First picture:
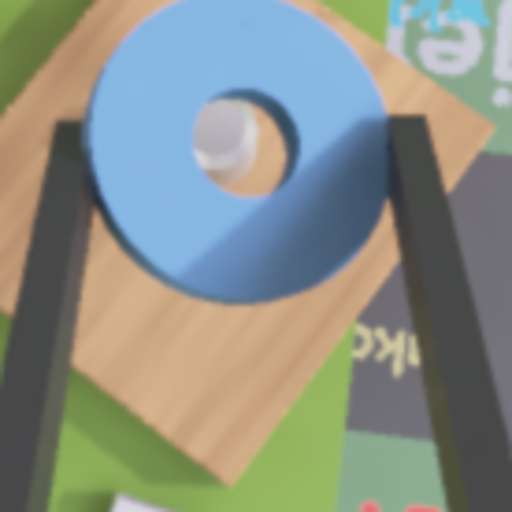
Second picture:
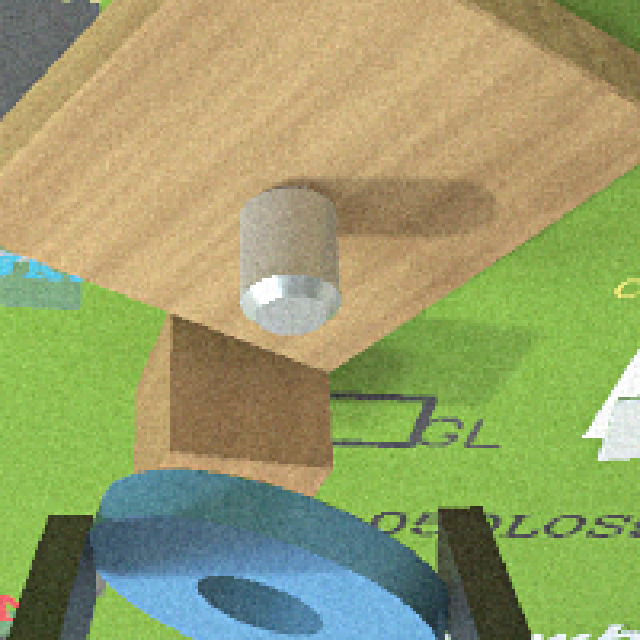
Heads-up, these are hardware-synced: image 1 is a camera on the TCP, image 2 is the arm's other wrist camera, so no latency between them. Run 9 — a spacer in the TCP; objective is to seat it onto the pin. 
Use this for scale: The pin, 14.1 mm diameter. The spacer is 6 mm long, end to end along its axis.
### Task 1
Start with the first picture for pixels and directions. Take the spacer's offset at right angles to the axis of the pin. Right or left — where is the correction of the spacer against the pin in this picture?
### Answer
Left
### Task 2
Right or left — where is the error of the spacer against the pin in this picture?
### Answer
Right
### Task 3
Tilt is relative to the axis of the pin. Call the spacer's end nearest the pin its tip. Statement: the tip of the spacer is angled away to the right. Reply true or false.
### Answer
false
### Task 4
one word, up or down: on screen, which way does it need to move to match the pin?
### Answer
up
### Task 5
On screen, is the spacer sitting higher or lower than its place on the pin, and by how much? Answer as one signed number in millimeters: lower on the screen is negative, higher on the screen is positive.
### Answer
-13.6 mm
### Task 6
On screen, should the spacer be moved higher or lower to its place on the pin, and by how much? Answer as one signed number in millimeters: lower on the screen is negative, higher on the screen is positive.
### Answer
+13.6 mm
